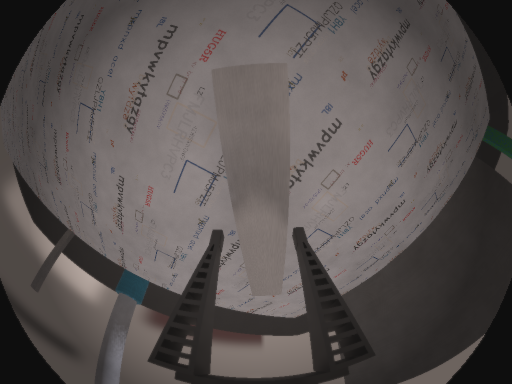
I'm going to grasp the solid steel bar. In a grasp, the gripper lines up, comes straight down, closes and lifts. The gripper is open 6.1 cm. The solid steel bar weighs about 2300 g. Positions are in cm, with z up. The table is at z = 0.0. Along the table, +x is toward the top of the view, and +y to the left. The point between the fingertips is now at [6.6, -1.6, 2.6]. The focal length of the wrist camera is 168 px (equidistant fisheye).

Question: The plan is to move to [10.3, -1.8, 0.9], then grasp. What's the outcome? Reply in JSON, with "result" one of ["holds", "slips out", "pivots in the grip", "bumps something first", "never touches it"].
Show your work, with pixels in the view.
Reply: Open fingertips: [224, 187] and [297, 185]
Their height above the table: 0.9 cm
Way in: clear.
The fingers overlap it by 1.5 cm from their tips.
Width at the pads: 4.4 cm
Once gripped, the pads press on it head-on.
Weight: about 2300 g
Center of mass: [262, 229], 4.7 cm horizontally from the middle of where it's gripped
That's more twist than the pads can resist.
Answer: {"result": "pivots in the grip"}

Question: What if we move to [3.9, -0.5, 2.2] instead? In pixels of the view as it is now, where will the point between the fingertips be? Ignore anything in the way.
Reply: [247, 248]

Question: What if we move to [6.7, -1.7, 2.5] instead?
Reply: [259, 230]

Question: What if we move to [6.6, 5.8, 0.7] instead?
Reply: [185, 217]

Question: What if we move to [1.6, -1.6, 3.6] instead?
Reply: [257, 272]
